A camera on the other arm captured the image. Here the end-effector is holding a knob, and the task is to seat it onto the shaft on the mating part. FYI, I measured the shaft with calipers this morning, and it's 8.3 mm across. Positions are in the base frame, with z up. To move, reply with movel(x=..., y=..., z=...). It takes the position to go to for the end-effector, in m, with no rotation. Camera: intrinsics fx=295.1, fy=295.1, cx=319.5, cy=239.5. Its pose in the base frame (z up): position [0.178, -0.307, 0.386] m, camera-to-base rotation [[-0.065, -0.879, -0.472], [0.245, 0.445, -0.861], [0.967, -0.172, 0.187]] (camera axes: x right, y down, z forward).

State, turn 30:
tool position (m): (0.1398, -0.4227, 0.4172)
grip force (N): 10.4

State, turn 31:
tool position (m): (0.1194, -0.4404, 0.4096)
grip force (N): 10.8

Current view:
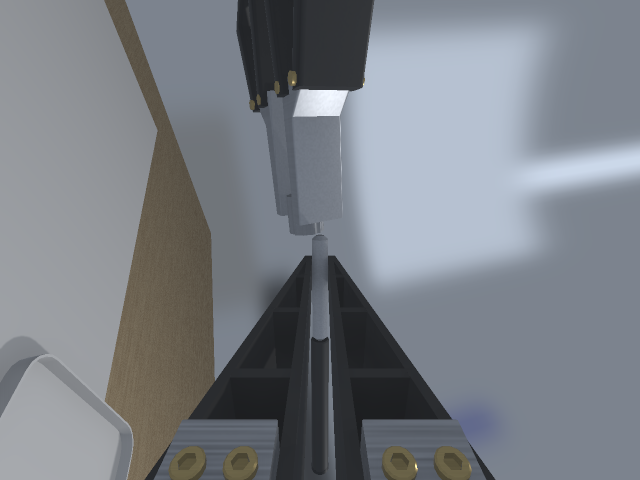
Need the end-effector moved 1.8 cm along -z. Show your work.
Now at (0.1194, -0.4404, 0.4096)
Move by (0.0000, 0.0000, -0.0180)
x: 0.1194 + 0.0000 = 0.1194
y: -0.4404 + 0.0000 = -0.4404
z: 0.4096 - 0.0180 = 0.3916
So: movel(x=0.1194, y=-0.4404, z=0.3916)
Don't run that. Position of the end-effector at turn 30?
(0.1398, -0.4227, 0.4172)
